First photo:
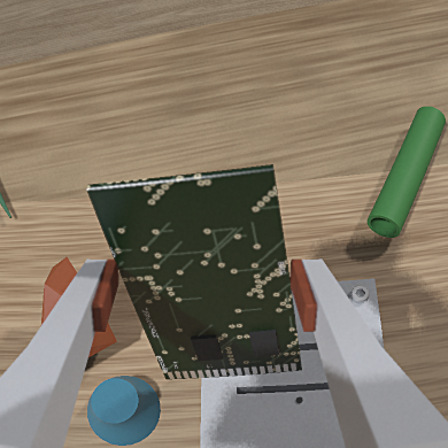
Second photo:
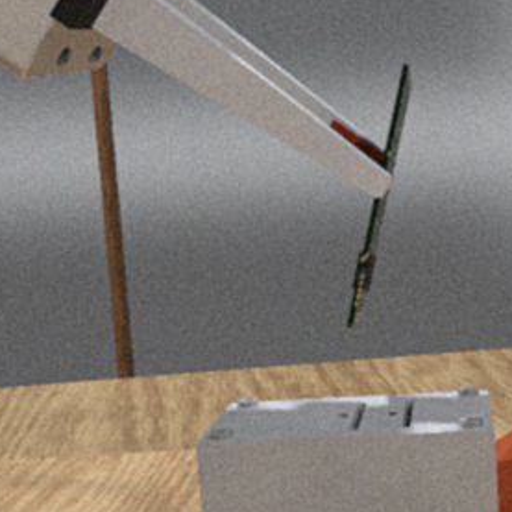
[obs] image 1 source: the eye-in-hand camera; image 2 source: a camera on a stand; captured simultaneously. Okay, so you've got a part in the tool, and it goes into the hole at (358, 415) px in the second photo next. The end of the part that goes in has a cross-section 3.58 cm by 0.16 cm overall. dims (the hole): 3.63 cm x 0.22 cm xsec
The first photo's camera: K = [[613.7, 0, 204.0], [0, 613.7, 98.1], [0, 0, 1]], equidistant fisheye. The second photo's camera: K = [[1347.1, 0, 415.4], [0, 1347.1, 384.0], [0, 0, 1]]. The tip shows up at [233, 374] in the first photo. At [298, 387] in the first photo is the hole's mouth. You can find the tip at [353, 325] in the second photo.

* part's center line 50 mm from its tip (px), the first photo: [196, 244]
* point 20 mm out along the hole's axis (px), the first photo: [301, 368]
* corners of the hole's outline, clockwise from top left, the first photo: [236, 387], [360, 379], [360, 386], [236, 394]
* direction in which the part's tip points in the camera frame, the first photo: [0.18, 0.84, 0.52]
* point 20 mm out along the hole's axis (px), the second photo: [353, 339]
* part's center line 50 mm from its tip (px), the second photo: [393, 142]
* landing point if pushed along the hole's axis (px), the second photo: [358, 403]
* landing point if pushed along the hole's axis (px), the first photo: [237, 394]

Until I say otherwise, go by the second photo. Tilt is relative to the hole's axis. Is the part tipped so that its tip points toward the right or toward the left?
Its tip points toward the left.

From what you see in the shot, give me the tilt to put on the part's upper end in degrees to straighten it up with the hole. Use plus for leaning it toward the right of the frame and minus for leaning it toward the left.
-16°

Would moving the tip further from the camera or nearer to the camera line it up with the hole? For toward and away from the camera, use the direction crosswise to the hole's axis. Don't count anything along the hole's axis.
nearer

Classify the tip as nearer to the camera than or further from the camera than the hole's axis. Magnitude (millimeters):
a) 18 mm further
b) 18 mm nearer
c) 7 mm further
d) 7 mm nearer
a

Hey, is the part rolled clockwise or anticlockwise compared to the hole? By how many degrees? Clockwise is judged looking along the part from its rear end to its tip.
0°

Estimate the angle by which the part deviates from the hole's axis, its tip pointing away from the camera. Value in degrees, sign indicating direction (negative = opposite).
-5

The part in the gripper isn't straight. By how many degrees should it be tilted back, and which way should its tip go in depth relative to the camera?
5°, tip away from the camera

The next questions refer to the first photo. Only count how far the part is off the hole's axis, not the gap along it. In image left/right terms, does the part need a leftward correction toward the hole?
No

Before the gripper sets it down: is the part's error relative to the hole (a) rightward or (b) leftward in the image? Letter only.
b
